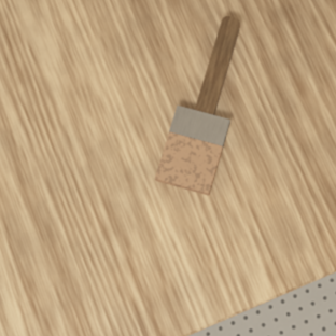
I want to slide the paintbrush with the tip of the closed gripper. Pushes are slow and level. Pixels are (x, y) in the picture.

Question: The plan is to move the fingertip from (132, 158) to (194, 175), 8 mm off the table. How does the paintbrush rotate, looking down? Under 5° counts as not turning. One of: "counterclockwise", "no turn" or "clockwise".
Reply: counterclockwise
